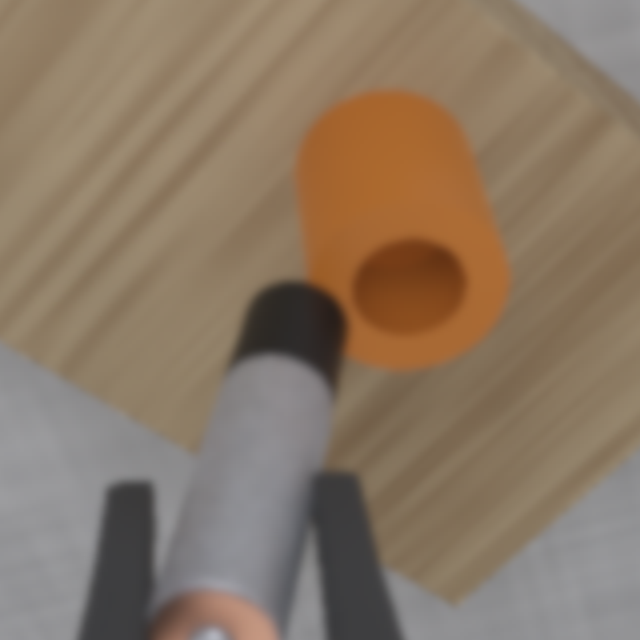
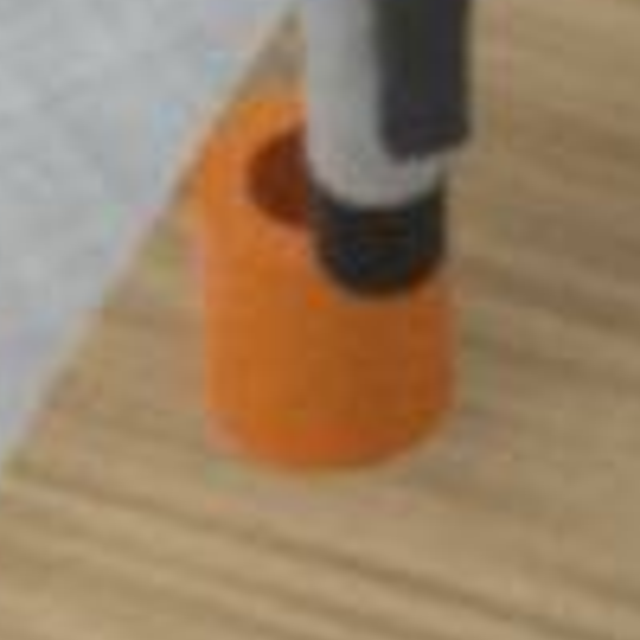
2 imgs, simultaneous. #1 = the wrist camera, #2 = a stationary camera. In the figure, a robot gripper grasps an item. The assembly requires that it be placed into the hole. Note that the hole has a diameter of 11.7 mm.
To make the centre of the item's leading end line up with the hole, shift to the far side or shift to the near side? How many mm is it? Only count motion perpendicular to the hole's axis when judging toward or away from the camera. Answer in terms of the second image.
Far side, 11 mm

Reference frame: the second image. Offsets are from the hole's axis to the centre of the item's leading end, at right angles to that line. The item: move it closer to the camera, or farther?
Farther

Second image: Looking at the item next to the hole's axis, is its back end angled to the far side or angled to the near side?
Near side

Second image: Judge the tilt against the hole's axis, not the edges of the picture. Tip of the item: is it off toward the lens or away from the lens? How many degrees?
Away from the lens, 11.7°

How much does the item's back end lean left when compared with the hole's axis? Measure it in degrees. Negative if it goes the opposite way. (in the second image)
-0.3
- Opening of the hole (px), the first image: (409, 288)
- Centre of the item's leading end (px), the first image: (297, 323)
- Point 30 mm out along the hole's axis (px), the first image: (452, 486)
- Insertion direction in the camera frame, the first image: [-0.09, -0.55, 0.83]
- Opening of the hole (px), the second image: (319, 176)
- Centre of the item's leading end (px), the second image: (380, 243)
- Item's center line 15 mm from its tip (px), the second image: (377, 138)
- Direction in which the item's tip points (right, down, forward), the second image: [-0.07, 0.55, 0.83]
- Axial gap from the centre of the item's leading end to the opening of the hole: 3 mm
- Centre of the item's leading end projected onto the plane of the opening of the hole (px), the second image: (381, 272)
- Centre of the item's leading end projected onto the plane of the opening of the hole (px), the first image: (295, 305)
